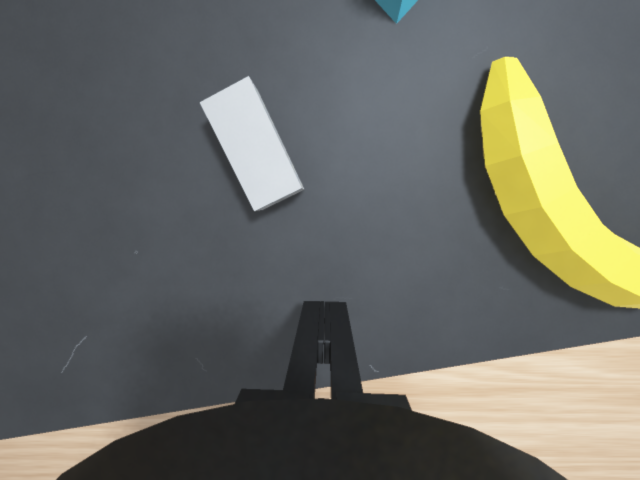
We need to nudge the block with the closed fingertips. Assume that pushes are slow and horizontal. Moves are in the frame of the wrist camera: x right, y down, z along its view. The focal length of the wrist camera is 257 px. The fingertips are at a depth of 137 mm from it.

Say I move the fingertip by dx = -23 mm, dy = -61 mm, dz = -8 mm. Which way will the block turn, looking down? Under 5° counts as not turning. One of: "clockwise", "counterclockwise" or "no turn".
no turn

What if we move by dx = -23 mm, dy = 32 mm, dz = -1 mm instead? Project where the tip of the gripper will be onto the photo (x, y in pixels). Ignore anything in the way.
(281, 370)
